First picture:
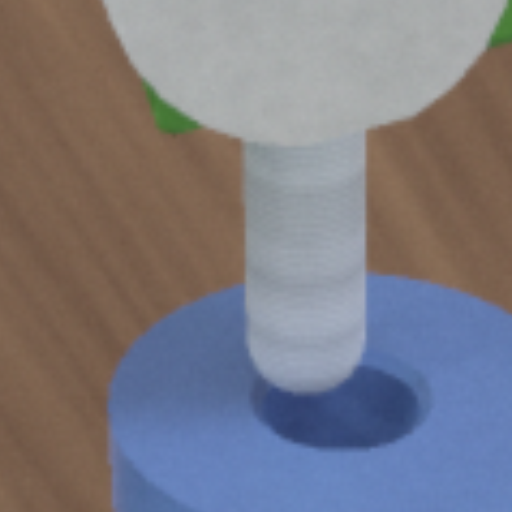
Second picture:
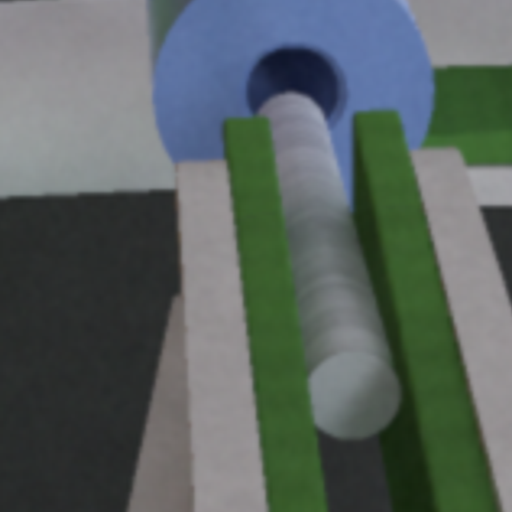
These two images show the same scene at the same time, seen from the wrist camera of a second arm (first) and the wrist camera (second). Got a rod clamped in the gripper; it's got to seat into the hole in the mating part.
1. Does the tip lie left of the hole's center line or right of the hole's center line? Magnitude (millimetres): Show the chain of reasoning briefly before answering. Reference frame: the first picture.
Tip at (306, 383), hole at (341, 396)
Gap along the axis ≈ 0.4 mm
Pushed straight in, it lands at (306, 391)
Its miss has a component of 34.7 px left
Scale that way ≈ 28.29 px/mm
Offset = 34.7 / 28.29 = 1.2 mm
Answer: Left, 1.2 mm

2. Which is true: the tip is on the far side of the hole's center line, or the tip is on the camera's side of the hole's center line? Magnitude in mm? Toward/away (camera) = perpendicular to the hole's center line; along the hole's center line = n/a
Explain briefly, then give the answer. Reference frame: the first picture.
The first picture: tip at (306, 383), hole at (341, 396)
The second picture: tip at (287, 116), hole at (293, 94)
Let g be the gap along the axis, d the offset away from the first picture's camera, and s the offset to the right in the first picture
s ≈ -1.2 mm
In the first picture it looks 0.5 mm out along the axis: 0.82 g + 0.57 d = 0.5
In the second picture it looks -0.7 mm across the axis (right is positive): -0.96 d + 0.29 s = -0.7
Solving: g = 0.4 mm, d = 0.4 mm
Answer: Far side, 0.4 mm

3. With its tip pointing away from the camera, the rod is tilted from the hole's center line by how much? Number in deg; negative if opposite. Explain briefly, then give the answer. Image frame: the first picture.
Tip at (306, 383)
10 mm back along its center line: (304, 138)
If it were straight, that would be at (304, 138)
The difference has a component of 0.0 px away from the camera
At about 14.56 px/mm, that's 0.0 / 14.56 = 0.0 mm
Its rear end leans asin(0.0 / 10) = 0° that way
Answer: 0
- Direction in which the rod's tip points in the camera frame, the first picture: [0.06, 0.87, 0.50]
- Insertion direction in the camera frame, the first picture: [0.06, 0.87, 0.50]
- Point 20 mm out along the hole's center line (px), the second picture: (331, 248)
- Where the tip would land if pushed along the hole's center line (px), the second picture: (286, 113)
